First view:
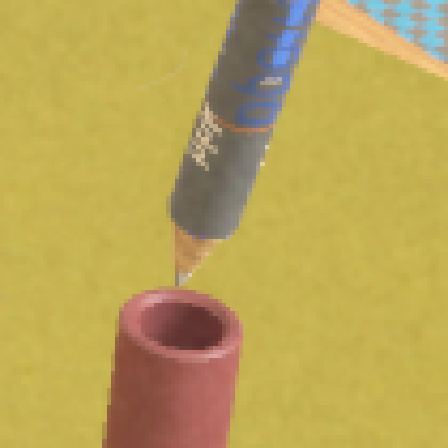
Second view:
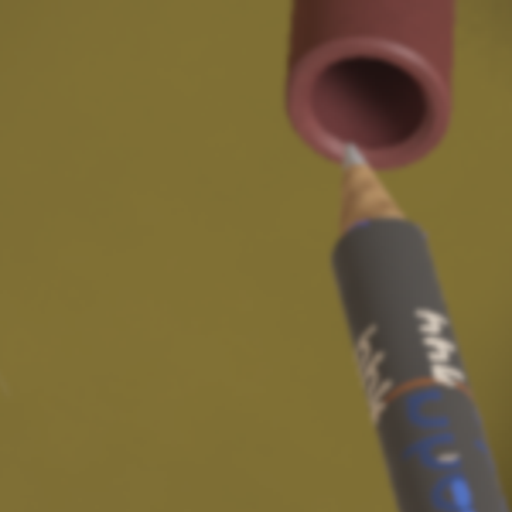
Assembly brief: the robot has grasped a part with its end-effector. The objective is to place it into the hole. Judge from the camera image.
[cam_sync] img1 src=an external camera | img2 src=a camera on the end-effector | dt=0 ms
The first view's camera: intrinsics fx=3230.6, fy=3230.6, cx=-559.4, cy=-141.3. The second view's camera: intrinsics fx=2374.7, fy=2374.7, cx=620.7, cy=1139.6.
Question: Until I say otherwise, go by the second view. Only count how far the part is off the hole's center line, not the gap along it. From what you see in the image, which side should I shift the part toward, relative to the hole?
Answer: The right
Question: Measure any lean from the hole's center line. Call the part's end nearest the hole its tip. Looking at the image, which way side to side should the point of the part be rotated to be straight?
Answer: Right
